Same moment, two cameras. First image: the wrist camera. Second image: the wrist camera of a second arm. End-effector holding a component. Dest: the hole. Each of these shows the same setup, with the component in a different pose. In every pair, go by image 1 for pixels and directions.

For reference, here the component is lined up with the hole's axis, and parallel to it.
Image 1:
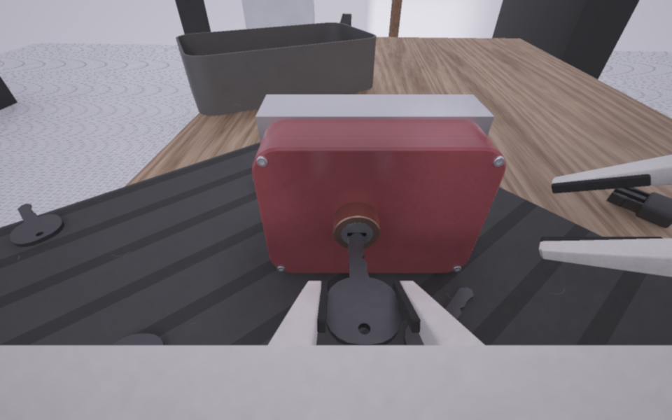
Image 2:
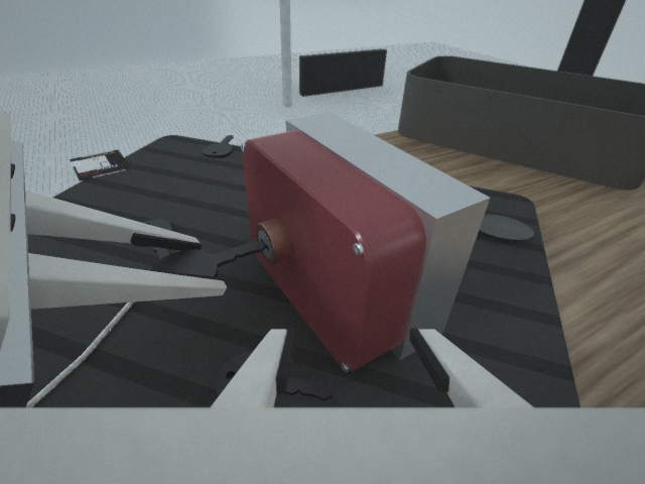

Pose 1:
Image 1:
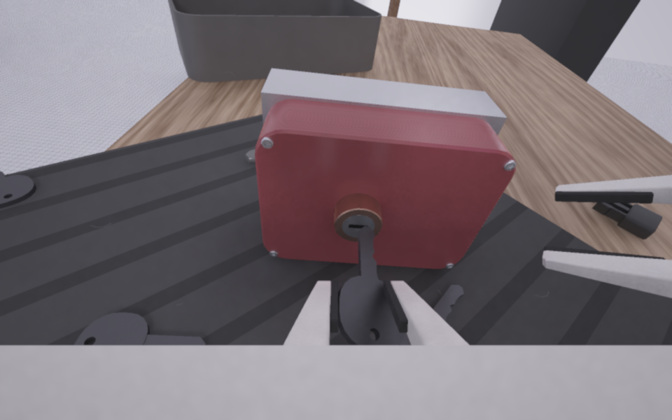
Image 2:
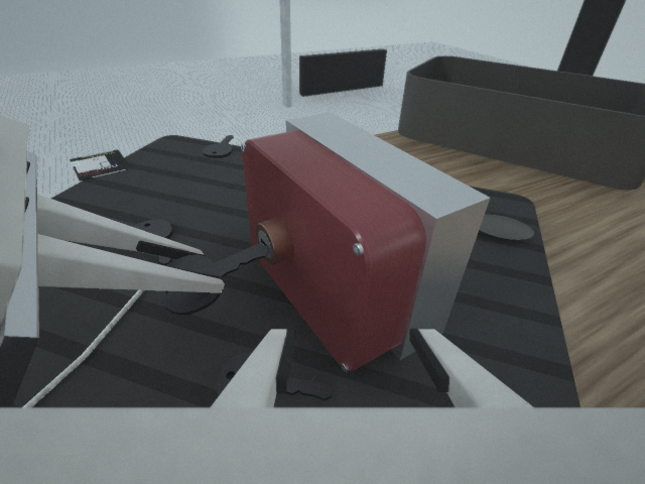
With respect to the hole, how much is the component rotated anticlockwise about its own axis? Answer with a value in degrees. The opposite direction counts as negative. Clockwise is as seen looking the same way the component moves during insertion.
-19
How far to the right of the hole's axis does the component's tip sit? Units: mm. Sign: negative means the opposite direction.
4
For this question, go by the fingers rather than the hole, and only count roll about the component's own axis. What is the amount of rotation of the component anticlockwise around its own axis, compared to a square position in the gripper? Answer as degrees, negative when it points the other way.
-24
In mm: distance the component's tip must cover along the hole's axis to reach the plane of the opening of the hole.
0 mm

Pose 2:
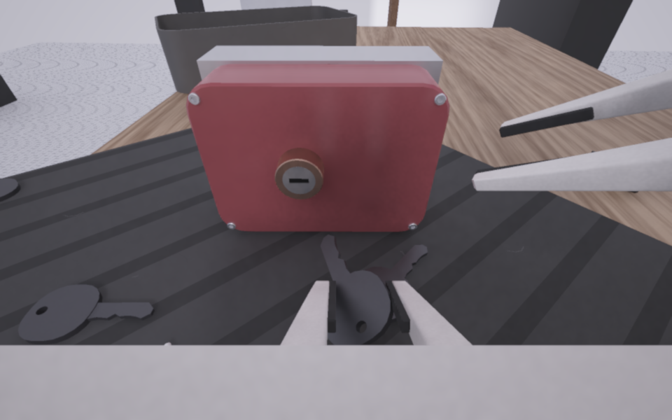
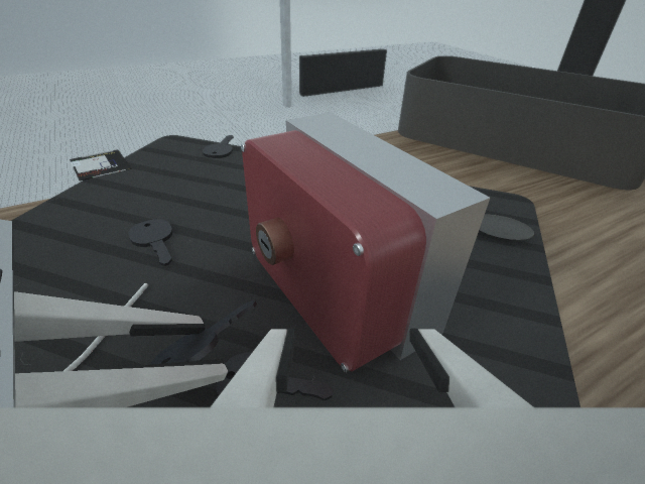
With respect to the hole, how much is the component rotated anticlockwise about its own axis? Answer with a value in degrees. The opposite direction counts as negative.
32
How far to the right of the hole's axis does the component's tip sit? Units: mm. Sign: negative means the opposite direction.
14
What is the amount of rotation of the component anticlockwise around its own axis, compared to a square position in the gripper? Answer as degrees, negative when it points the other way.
32
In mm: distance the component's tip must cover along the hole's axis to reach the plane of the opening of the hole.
12 mm

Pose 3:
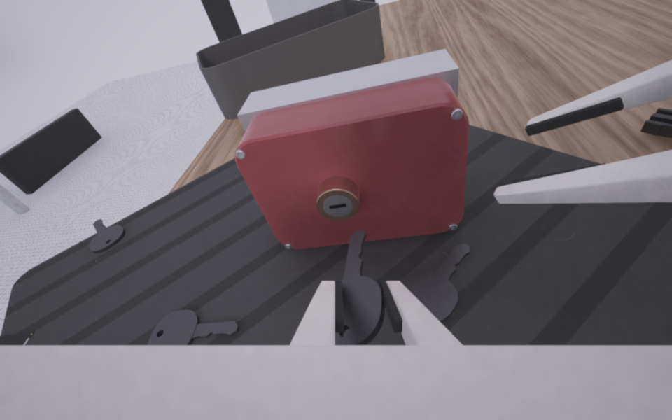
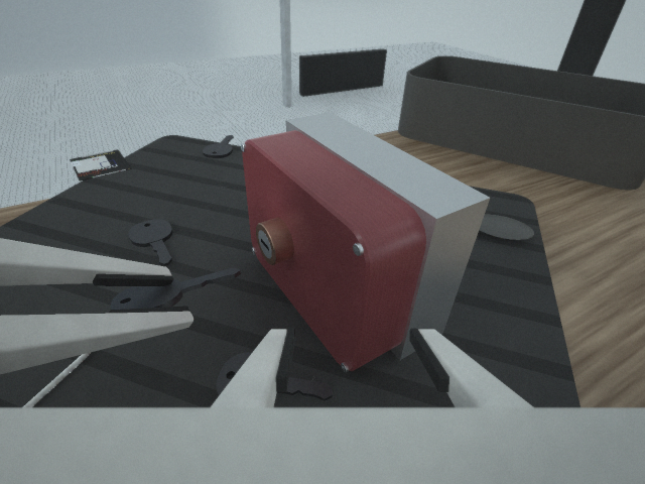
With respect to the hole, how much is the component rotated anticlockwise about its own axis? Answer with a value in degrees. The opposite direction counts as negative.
18
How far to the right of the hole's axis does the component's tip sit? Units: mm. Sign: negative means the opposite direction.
10
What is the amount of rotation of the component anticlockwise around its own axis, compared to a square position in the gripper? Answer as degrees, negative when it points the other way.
31
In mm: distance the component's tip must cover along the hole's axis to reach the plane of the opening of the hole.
17 mm

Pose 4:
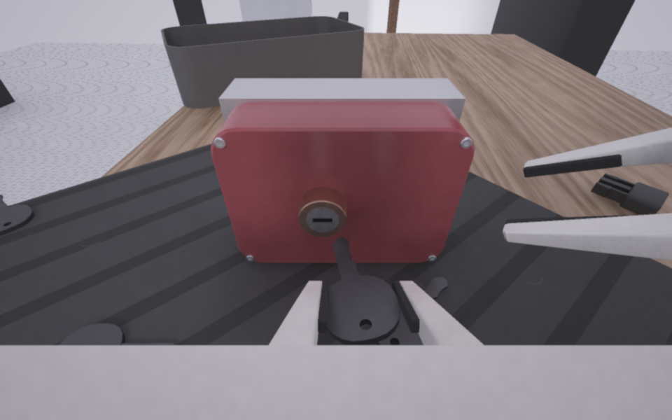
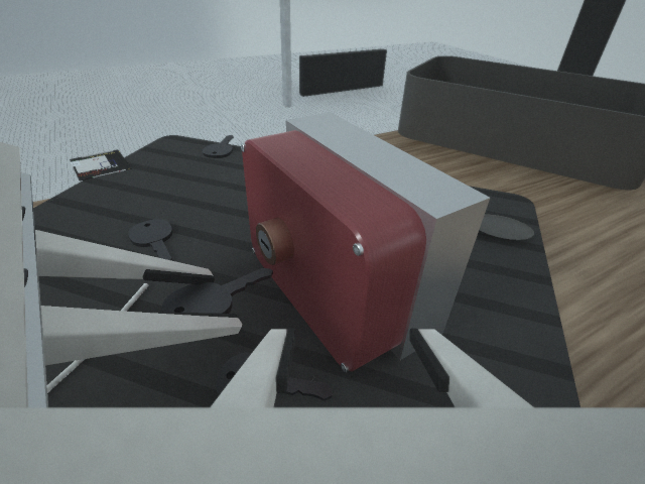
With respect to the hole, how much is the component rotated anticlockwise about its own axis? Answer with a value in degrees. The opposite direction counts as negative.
6
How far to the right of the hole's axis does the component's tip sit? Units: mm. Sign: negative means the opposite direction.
8
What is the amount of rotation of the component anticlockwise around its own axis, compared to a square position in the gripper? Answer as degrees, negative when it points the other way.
7
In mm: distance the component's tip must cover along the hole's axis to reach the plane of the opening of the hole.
1 mm
